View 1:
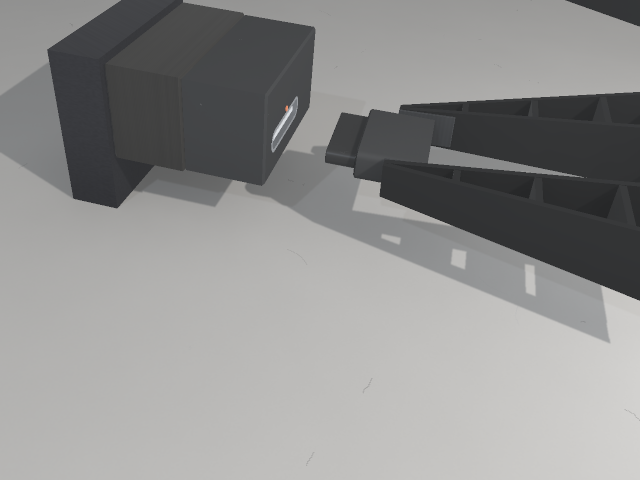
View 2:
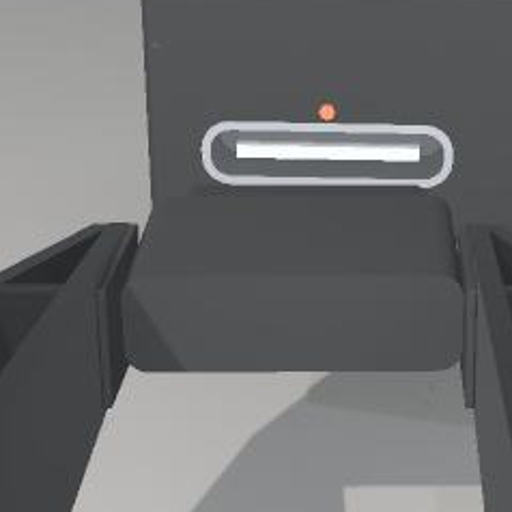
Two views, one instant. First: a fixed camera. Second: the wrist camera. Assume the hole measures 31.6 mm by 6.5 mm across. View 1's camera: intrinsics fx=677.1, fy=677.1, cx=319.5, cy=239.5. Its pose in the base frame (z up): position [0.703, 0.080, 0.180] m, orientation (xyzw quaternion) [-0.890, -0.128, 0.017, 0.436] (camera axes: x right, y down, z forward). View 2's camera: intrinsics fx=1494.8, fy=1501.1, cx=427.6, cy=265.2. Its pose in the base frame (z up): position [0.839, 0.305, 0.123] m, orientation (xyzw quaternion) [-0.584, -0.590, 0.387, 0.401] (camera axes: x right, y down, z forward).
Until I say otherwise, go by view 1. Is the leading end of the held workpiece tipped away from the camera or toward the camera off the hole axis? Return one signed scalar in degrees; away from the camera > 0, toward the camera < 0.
-1.9

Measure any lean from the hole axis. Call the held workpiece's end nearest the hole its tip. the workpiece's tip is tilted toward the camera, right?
yes

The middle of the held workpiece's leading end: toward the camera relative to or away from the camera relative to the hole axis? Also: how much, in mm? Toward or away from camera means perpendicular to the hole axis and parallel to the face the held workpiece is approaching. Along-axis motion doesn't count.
toward, 1 mm

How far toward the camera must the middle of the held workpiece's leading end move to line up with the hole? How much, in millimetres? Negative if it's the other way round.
-1
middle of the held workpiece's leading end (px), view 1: [333, 136]
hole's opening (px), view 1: [285, 123]
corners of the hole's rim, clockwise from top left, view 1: [297, 97], [296, 112], [272, 151], [273, 135]
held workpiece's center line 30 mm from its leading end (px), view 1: [415, 151]
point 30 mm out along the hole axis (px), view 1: [365, 138]
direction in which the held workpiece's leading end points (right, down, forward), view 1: [-0.97, -0.20, 0.11]
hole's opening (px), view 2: [327, 154]
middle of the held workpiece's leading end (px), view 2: [305, 206]
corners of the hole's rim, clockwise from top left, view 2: [210, 129], [444, 134], [443, 180], [211, 175]
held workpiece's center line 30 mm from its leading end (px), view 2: [295, 305]
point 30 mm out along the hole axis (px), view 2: [312, 235]
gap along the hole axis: 19 mm
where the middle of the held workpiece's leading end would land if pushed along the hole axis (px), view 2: [315, 158]
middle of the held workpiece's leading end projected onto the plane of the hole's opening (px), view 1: [284, 126]

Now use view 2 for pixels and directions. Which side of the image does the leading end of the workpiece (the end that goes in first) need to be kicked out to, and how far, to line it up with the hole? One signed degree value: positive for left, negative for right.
-2.0°

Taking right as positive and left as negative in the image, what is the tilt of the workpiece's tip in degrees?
-2.0°
